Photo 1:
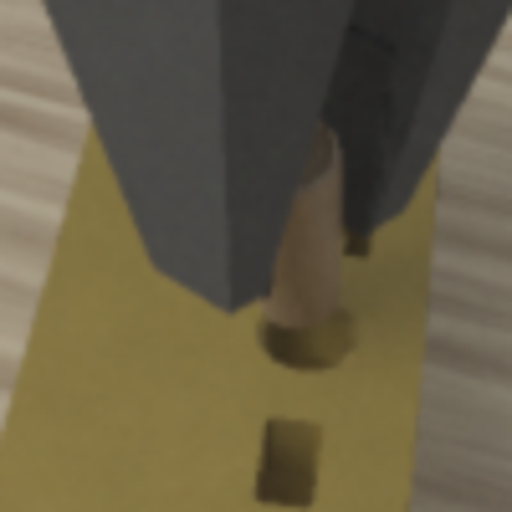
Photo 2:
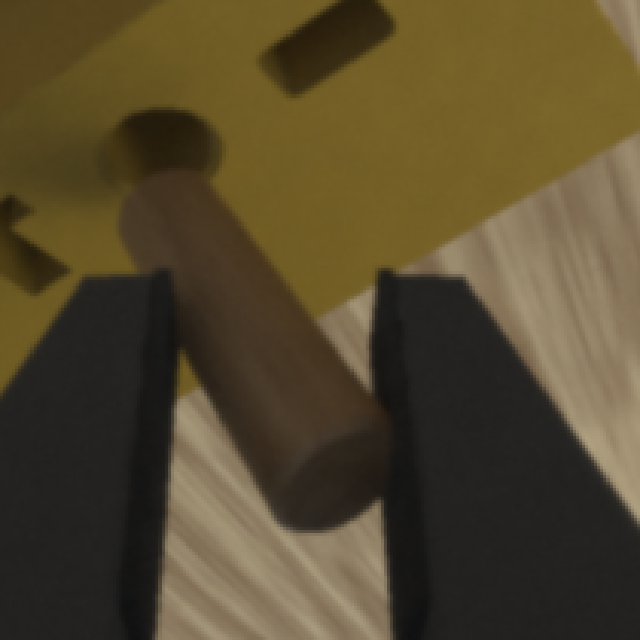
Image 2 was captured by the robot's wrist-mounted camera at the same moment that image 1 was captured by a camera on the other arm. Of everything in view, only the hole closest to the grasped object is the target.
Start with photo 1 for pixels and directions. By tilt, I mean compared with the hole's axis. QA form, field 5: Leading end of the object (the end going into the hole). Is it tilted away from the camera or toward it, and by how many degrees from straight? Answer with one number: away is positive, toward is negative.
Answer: 19°

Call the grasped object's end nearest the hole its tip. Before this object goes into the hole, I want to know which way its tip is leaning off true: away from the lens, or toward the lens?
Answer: Away from the lens

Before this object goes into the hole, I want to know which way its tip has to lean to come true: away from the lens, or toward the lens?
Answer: Toward the lens

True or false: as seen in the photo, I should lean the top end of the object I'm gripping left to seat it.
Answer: False

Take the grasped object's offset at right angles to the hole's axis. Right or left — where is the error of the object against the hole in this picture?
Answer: Left

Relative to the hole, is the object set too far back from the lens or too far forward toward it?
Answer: Too far back from the lens, 1 mm.

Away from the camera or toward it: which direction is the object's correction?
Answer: Toward the camera.

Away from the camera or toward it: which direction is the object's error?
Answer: Away from the camera.
